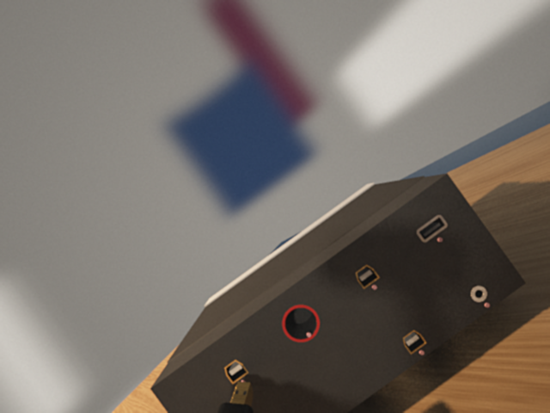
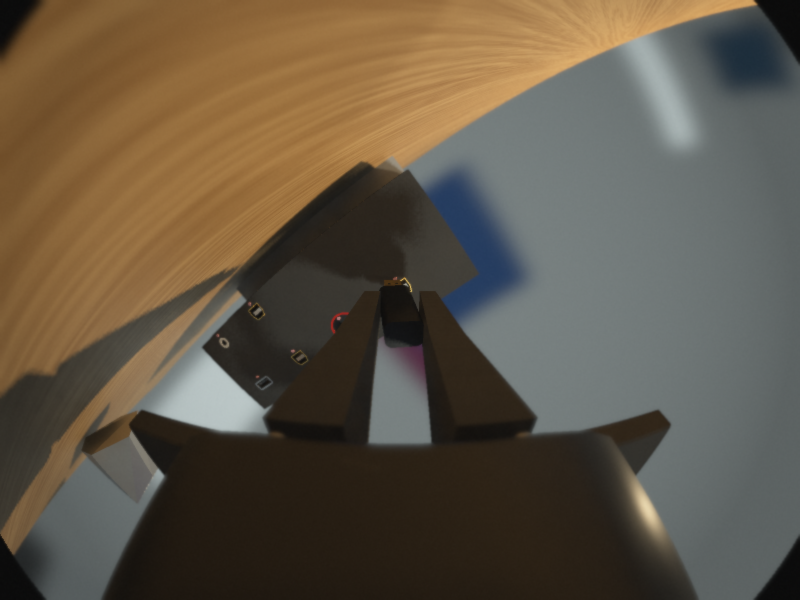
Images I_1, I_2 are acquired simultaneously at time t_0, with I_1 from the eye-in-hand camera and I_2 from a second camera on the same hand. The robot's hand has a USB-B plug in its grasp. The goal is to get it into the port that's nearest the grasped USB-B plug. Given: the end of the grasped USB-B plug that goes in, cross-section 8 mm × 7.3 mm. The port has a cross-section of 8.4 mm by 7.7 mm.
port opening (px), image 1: [235, 371]
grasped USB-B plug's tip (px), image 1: [244, 389]
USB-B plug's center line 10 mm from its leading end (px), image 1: [237, 410]
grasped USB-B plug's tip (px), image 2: [391, 286]
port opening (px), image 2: [402, 288]
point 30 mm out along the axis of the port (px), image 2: [403, 313]
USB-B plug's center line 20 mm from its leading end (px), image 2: [396, 302]
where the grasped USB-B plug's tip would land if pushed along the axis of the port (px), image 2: [392, 282]
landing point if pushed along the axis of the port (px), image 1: [246, 378]

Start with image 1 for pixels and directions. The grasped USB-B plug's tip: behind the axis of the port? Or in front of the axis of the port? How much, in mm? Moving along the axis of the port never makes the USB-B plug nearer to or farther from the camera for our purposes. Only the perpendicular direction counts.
2.3 mm behind

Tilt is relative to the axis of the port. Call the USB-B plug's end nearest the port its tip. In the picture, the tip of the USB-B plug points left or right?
right

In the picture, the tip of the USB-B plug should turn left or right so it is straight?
left

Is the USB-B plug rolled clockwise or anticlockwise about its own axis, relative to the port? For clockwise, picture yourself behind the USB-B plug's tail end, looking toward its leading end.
clockwise
